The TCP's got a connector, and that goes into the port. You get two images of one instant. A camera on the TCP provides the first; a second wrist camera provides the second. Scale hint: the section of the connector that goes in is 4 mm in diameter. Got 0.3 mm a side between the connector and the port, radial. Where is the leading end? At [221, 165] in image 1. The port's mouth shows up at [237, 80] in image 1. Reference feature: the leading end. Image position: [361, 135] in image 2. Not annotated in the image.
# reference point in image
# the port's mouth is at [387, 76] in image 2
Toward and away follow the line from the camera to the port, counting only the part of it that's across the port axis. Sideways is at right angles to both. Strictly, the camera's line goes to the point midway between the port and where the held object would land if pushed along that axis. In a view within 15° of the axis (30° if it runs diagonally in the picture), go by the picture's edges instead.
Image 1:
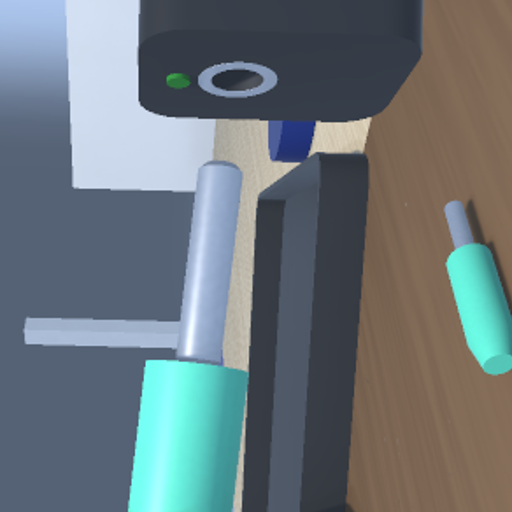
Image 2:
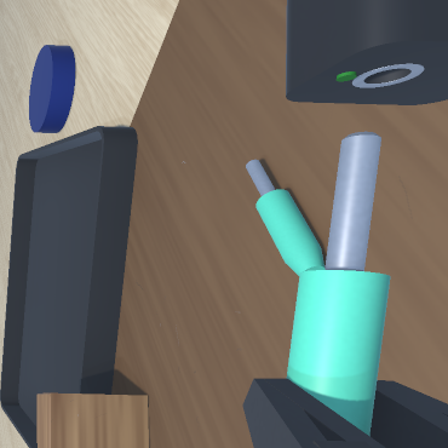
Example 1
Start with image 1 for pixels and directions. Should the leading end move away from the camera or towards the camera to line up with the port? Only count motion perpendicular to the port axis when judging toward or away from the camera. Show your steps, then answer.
Image 1: leading end at [221, 165], port at [237, 80]
Image 2: leading end at [361, 135], port at [387, 76]
Let g be the gap along the axis, d the offset away from image 1's camera, and s the offset to the right in image 1
s ≈ -1.2 mm
In image 1 it looks 7.0 mm out along the axis: 0.92 g + 0.4 d = 7.0
In image 2 it looks -2.4 mm across the axis (right is positive): -0.58 d + 0.81 s = -2.4
Solving: g = 6.5 mm, d = 2.5 mm
So: Towards
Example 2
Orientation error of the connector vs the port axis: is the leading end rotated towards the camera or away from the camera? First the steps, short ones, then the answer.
If it were straight, the connector would be seen about 71° from end-on
It's seen about 73° from end-on
Its rear end leans 73 - 71 = 2° away from the camera, so its leading end points towards the camera
So: Towards
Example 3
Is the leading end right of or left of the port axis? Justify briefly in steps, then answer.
Leading end at [221, 165], port at [237, 80]
Gap along the axis ≈ 6.5 mm
Pushed straight in, it lands at [223, 92]
Its miss has a component of 13.9 px left
Scale that way ≈ 11.53 px/mm
Offset = 13.9 / 11.53 = 1.2 mm
So: Left
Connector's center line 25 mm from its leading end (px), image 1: [188, 445]
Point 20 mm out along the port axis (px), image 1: [231, 312]
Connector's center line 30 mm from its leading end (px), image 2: [331, 367]
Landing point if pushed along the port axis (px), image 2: [362, 84]
